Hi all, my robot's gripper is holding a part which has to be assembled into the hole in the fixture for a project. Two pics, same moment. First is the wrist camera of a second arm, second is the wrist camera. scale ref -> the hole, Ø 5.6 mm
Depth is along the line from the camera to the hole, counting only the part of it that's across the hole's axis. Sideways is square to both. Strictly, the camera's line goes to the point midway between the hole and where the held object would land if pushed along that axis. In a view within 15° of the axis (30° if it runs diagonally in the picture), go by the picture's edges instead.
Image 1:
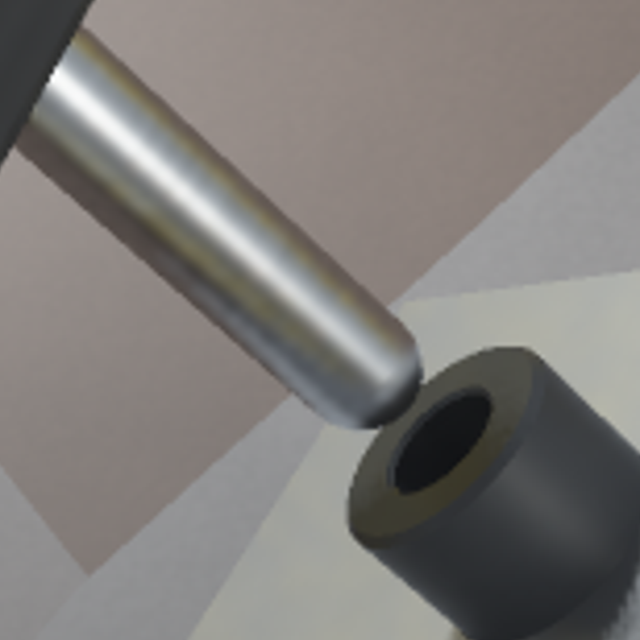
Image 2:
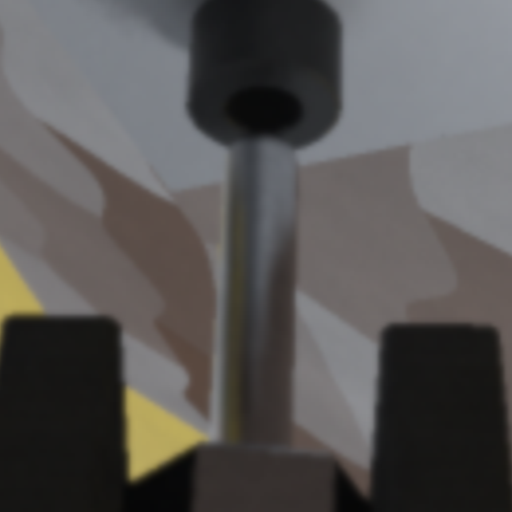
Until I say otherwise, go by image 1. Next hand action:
It's lined up and straight, so slide it straight in.
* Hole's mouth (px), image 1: [438, 440]
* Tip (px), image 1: [401, 407]
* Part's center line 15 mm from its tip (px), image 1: [139, 169]
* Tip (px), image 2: [262, 137]
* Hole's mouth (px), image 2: [263, 111]
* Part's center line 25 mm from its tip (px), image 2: [250, 452]
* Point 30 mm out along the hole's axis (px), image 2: [250, 491]
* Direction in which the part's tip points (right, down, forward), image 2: [0.01, -0.80, 0.60]
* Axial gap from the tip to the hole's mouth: 2.3 mm
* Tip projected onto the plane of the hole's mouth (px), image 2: [263, 111]
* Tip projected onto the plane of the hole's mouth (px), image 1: [438, 440]
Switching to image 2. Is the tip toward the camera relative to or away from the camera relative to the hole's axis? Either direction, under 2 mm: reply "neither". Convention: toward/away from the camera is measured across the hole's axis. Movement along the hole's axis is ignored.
neither
